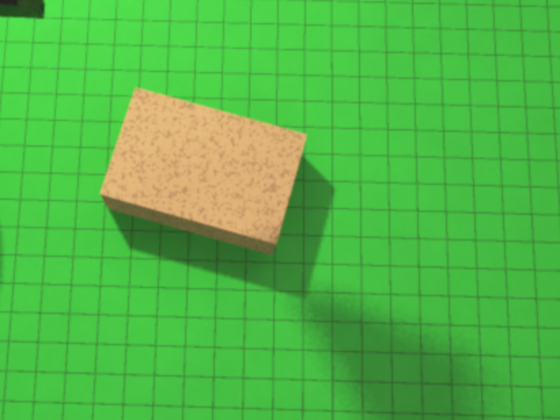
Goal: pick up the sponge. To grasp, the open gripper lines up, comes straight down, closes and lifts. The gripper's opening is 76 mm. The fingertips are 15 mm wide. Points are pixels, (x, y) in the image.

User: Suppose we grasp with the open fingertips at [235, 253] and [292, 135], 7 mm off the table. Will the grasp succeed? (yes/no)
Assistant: yes
